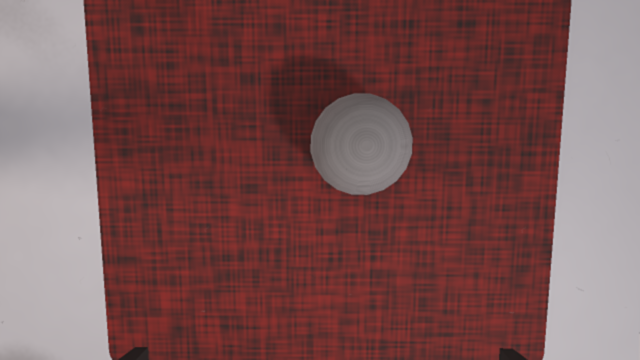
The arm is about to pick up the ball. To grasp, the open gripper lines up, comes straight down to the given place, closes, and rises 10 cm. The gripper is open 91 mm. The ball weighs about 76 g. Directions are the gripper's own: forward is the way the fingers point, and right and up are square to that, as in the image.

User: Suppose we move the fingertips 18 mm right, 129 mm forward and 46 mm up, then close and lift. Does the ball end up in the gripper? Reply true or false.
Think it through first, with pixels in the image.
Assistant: Open fingertips: (278, 155) and (428, 155)
Their height above the table: 37 mm
Way in: clear.
The fingers overlap it by 25 mm from their tips.
Width at the pads: 59 mm
Once gripped, the pads press on it about 15° from head-on.
Weight: about 76 g
Center of mass: (360, 144), 6 mm horizontally from the middle of where it's gripped
The pads can hold that.
Answer: true

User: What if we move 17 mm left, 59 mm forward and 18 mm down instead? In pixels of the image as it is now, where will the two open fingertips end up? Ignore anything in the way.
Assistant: (177, 311) and (388, 312)
